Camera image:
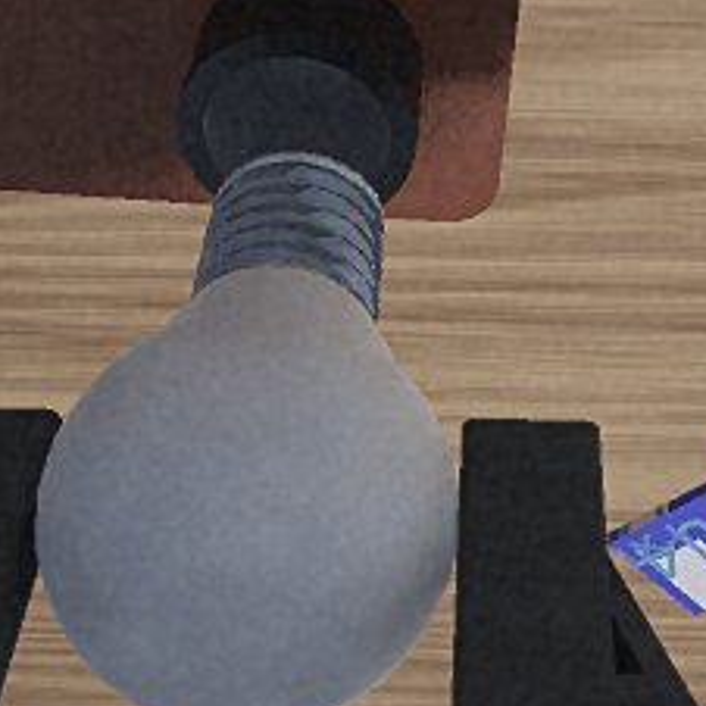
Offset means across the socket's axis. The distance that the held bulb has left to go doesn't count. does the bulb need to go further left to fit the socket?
yes
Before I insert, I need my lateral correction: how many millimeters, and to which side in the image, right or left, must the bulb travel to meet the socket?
1.5 mm, left
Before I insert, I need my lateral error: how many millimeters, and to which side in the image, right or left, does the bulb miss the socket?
1.5 mm, right
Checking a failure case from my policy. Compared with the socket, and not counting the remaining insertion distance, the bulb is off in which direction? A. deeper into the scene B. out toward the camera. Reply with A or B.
A
